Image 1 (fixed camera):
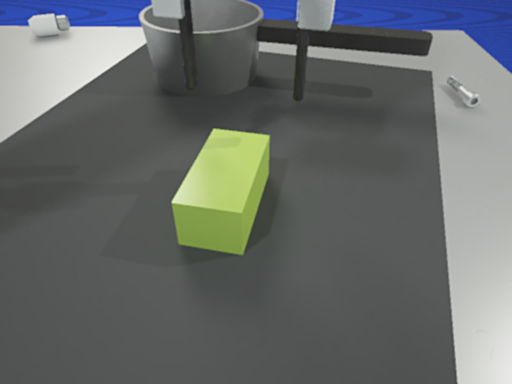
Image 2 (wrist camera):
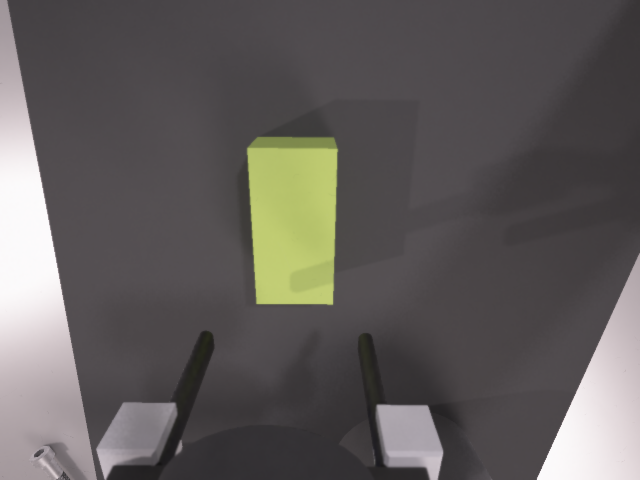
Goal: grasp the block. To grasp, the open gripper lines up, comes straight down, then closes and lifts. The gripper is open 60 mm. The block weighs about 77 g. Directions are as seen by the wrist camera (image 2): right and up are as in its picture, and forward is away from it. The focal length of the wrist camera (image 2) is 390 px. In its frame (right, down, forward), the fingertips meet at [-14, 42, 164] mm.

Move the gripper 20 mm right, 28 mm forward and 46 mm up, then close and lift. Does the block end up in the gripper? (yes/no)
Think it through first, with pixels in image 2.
Open fingertips: [271, 231] and [393, 233]
Their height above the table: 16 mm
Way in: a finger hits the block at [262, 235].
Answer: no

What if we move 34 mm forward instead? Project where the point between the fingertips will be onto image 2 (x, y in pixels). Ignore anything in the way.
[292, 323]
